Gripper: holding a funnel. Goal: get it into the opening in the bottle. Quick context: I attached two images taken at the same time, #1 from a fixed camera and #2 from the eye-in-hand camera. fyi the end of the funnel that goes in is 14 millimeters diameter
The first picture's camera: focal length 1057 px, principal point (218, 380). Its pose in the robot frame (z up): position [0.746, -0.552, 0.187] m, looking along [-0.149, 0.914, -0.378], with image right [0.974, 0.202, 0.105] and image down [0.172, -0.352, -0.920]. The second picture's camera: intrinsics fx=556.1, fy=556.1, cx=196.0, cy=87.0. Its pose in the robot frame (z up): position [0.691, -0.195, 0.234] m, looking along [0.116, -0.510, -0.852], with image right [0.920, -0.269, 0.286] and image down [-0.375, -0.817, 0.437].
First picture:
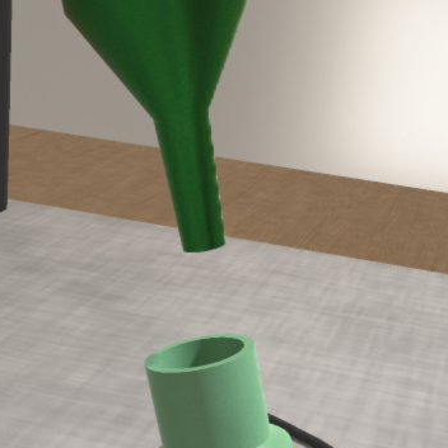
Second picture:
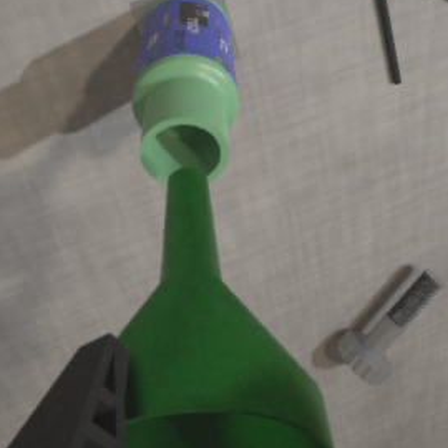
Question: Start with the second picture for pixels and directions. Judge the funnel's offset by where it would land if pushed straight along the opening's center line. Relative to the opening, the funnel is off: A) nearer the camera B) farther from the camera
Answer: A
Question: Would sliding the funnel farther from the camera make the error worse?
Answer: No
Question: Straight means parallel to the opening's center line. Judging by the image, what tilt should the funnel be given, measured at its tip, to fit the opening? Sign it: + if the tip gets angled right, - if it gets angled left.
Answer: 2°
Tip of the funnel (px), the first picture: (204, 246)
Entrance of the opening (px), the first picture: (199, 352)
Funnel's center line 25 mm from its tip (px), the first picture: (187, 149)
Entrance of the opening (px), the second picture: (184, 154)
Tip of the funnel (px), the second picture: (187, 182)
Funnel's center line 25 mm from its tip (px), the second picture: (190, 256)
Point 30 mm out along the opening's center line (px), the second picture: (182, 223)
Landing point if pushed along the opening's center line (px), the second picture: (188, 127)
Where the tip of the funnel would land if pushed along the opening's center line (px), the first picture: (222, 338)
